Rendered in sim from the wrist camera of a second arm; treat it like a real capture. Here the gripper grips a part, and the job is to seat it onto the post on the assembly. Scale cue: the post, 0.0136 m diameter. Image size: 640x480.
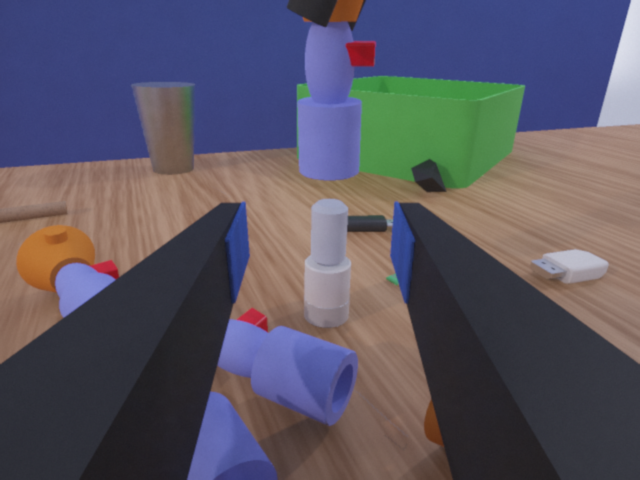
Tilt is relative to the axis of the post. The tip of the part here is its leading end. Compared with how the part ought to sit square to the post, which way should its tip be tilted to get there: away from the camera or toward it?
Toward it
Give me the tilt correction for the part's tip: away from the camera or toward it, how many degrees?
Toward the camera, 3°
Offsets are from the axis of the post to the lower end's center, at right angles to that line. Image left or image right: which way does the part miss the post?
Image left
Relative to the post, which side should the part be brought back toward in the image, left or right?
Right
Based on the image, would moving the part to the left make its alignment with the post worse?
Yes
